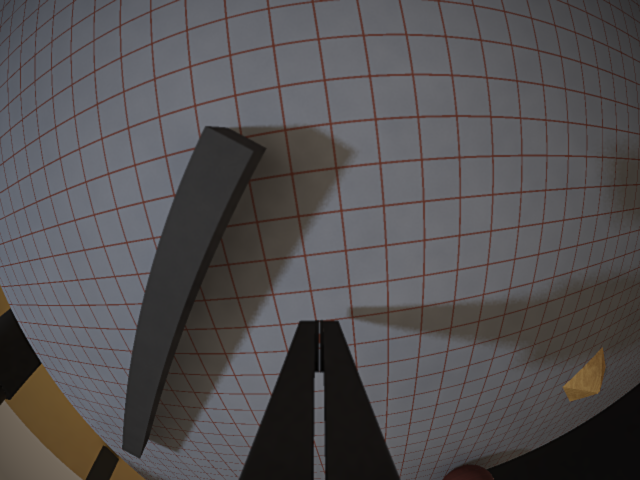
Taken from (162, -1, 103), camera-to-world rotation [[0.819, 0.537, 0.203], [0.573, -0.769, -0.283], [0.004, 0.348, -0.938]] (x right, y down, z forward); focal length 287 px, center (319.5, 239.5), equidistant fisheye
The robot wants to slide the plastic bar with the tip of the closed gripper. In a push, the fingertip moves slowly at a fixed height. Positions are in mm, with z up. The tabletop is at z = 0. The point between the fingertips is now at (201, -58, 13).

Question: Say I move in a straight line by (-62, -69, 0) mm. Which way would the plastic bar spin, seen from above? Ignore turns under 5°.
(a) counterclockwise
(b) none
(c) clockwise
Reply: a

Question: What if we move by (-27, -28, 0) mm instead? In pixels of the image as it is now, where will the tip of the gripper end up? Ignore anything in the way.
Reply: (227, 337)

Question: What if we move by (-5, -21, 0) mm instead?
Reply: (280, 350)

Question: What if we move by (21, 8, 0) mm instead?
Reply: (372, 334)
